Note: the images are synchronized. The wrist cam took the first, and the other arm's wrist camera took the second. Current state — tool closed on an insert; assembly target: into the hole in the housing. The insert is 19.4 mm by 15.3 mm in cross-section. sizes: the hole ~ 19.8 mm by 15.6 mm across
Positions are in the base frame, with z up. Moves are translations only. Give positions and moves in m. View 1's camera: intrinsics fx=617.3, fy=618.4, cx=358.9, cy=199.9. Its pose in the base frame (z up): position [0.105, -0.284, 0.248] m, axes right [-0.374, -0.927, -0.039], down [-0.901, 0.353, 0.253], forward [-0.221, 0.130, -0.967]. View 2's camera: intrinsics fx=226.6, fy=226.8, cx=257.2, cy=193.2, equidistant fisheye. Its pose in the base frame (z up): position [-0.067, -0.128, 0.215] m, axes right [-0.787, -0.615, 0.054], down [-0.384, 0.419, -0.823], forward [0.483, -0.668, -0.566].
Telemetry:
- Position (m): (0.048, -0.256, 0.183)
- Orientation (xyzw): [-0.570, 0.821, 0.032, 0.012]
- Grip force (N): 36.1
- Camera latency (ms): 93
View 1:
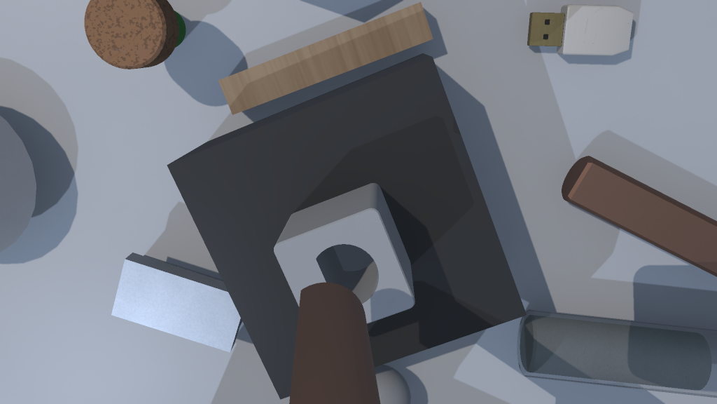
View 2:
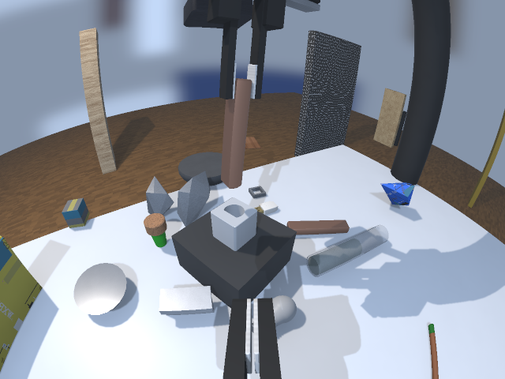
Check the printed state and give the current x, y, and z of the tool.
(0.048, -0.256, 0.183)

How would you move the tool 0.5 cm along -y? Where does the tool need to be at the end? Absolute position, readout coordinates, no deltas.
(0.048, -0.261, 0.183)
